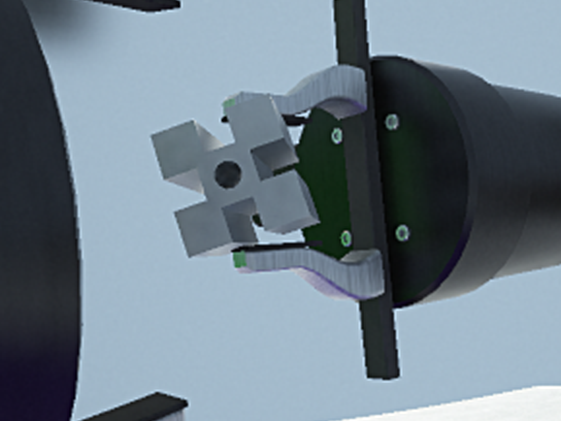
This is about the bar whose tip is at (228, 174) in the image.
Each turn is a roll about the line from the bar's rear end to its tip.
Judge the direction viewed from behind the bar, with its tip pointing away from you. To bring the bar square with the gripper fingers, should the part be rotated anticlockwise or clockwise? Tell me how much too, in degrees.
Anticlockwise, 14.3 deg
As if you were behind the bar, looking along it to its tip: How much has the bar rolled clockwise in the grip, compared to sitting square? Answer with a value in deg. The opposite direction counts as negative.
14.3
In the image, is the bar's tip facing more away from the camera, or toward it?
Toward
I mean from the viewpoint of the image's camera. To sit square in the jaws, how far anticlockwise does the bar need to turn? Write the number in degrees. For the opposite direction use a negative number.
-14.3
